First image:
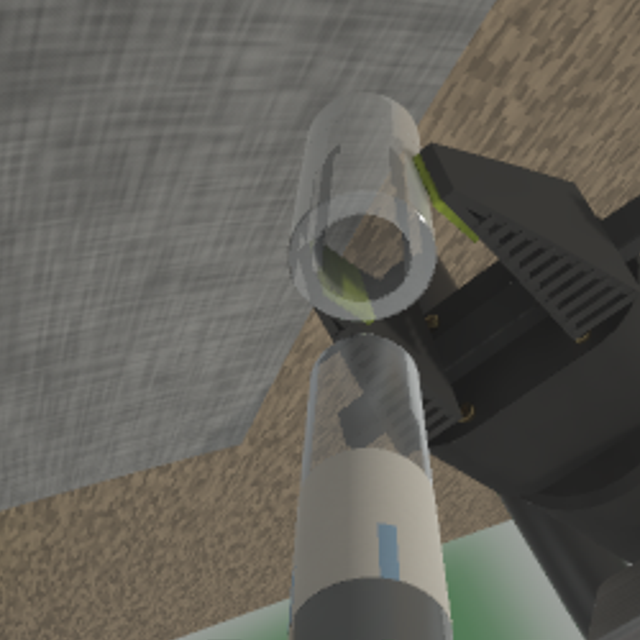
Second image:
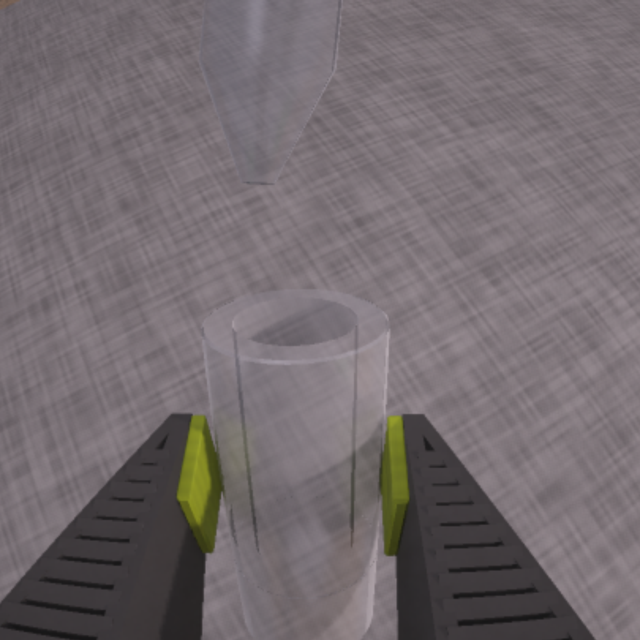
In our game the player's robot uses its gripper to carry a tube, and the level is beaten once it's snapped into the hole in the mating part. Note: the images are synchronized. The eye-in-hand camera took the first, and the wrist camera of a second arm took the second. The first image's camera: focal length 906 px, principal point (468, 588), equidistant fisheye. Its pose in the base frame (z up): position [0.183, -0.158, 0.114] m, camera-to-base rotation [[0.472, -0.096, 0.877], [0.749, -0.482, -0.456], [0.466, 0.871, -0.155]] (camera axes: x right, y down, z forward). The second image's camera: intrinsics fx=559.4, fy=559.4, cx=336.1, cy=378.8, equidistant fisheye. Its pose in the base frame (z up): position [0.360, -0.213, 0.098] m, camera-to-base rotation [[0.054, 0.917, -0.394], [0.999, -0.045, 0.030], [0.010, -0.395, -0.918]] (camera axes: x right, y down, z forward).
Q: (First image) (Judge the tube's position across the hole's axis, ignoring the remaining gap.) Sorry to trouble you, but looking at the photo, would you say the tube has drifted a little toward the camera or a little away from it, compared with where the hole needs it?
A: away

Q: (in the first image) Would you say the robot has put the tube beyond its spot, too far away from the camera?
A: Yes

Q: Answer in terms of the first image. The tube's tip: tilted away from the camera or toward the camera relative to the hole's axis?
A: away

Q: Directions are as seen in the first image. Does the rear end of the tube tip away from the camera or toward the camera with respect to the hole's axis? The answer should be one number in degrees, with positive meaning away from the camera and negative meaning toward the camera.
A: -8
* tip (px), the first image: (364, 344)
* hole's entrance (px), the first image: (361, 258)
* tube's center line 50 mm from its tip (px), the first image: (366, 510)
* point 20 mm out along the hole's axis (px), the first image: (361, 311)
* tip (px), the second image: (257, 183)
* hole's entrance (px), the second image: (295, 319)
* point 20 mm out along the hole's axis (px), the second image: (291, 183)
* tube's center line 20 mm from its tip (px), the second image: (270, 30)
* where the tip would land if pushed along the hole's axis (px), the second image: (265, 332)
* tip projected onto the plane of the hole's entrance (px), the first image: (363, 287)
